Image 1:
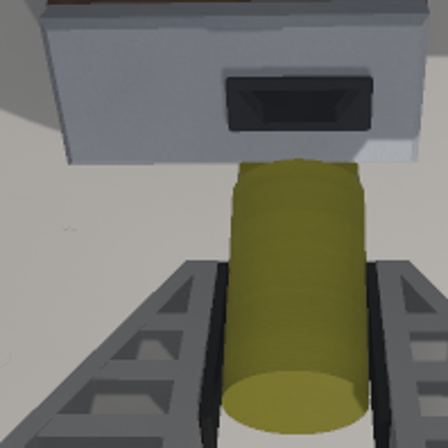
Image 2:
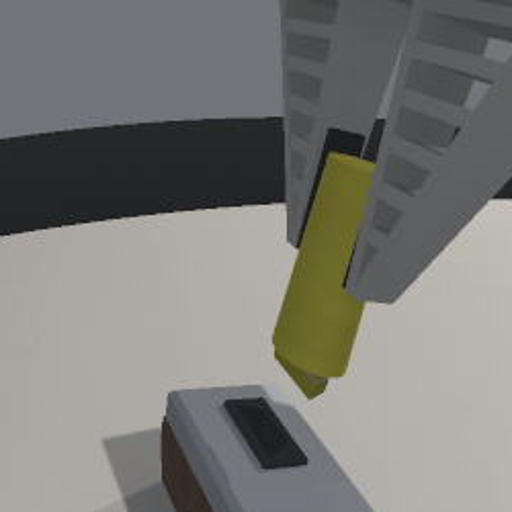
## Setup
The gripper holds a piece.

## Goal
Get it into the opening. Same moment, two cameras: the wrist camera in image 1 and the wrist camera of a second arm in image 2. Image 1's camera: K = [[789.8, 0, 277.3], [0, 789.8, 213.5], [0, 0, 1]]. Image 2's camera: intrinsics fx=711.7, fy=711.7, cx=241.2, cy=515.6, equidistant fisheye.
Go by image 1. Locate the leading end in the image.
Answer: [298, 173]
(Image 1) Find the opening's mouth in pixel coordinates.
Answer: [299, 106]
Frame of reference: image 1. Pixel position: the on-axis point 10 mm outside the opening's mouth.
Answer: [298, 132]
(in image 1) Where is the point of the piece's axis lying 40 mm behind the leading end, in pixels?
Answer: [296, 346]
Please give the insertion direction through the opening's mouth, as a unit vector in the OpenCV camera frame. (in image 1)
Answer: [0.03, -0.56, 0.83]
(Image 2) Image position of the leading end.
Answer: [301, 378]
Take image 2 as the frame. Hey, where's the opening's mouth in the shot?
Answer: [264, 427]
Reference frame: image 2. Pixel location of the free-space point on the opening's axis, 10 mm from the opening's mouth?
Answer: [271, 390]
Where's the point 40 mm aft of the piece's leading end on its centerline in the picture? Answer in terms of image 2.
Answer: [351, 209]
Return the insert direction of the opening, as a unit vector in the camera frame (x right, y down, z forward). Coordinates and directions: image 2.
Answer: [-0.14, 0.76, 0.63]
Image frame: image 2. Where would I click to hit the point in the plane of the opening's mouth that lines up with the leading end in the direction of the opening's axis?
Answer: [290, 425]
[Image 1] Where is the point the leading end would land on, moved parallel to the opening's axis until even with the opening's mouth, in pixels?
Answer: [299, 138]
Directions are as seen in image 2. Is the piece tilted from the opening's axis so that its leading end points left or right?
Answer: left
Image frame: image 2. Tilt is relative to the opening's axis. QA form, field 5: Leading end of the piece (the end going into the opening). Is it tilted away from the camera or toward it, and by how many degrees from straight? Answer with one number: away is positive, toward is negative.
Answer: -2.1°
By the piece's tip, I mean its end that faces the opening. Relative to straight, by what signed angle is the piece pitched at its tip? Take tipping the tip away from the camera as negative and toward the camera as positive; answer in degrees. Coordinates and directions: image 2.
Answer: +2.1°
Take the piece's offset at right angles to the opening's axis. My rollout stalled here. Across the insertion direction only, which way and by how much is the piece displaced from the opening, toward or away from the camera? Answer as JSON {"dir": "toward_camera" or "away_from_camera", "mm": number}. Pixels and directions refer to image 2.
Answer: {"dir": "away_from_camera", "mm": 3.2}
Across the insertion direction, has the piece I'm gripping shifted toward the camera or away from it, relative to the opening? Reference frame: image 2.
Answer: It has shifted away from the camera.
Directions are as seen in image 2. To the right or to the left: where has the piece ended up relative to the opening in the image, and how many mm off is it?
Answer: To the right, 5.8 mm
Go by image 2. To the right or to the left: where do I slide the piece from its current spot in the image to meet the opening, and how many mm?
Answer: To the left, 5.8 mm
